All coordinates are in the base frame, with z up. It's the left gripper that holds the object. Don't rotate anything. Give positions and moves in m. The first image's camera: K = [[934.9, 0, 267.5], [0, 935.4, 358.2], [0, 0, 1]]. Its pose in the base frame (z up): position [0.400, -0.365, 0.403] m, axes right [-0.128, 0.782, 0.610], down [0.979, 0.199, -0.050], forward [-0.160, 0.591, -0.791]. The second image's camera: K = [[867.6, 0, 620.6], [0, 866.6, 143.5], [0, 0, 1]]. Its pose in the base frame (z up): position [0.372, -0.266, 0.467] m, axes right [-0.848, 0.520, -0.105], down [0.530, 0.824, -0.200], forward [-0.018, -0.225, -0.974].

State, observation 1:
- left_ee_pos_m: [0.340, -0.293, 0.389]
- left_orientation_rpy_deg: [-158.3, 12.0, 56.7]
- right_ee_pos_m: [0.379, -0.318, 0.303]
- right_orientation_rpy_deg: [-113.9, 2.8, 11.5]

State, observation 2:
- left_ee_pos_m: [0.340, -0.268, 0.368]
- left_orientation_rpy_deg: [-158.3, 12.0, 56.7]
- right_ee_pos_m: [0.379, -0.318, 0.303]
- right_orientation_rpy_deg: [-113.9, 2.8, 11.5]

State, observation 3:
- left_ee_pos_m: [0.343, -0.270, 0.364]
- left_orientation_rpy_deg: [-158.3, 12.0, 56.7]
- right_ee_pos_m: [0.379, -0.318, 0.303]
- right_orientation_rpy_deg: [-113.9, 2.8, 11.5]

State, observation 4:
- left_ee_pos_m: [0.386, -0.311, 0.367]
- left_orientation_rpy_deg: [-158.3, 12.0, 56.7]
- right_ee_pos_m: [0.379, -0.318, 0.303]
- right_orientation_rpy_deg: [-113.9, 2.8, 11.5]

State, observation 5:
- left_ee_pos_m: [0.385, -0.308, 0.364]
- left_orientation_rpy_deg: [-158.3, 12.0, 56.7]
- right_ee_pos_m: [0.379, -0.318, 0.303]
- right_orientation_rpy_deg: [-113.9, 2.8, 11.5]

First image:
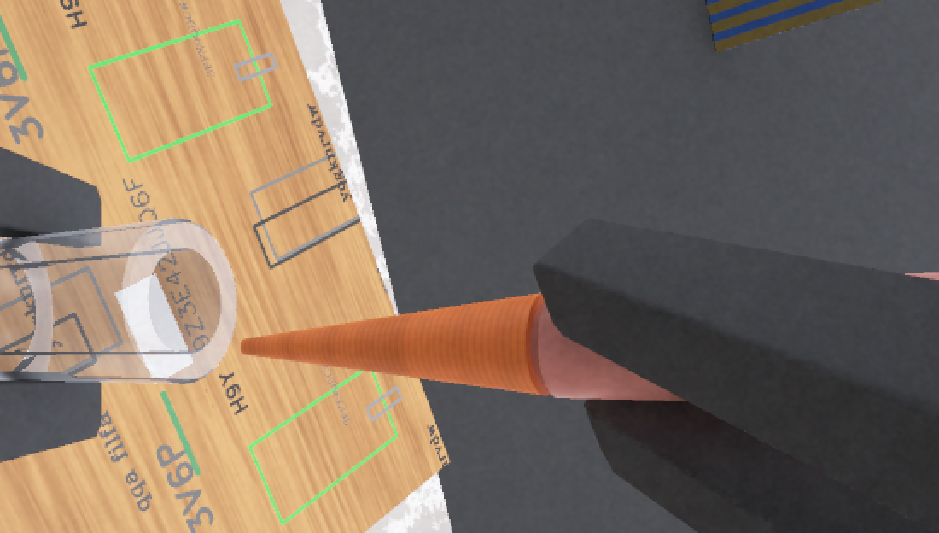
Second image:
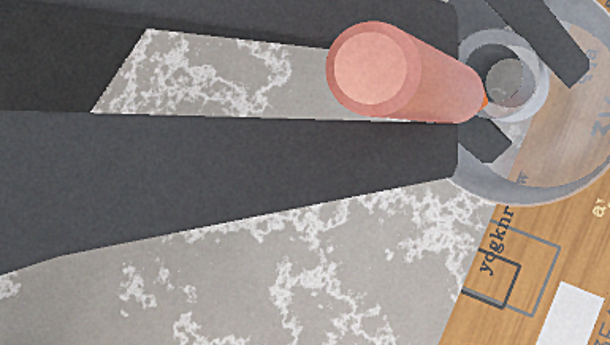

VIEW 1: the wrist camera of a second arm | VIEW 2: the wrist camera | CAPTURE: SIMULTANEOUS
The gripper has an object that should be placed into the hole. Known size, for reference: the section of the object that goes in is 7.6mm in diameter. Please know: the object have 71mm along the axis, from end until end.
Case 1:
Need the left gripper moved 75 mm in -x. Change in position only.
[-0.075, 0.000, 0.000]

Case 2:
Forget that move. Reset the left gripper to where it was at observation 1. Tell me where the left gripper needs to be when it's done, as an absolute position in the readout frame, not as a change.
[0.340, -0.293, 0.389]

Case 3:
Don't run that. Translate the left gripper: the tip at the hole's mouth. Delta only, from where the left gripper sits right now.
[-0.004, -0.005, -0.004]
